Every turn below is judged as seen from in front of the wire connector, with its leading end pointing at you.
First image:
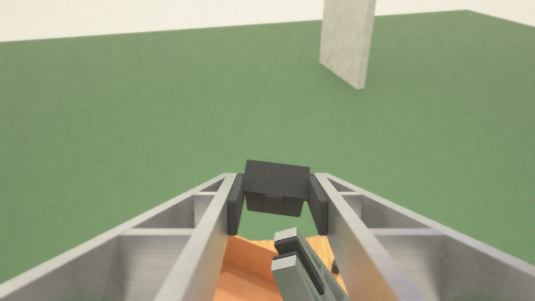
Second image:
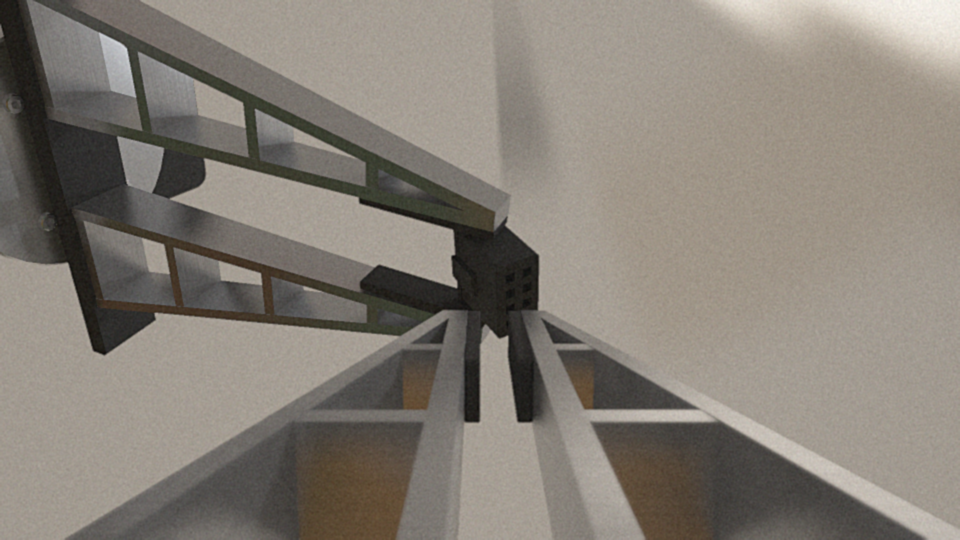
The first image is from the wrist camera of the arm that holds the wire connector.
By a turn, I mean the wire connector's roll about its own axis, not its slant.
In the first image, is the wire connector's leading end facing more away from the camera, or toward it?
away

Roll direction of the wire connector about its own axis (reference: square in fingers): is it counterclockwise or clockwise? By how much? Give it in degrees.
counterclockwise, 8.0°

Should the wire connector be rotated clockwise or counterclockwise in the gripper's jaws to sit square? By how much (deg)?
clockwise, 8.0°
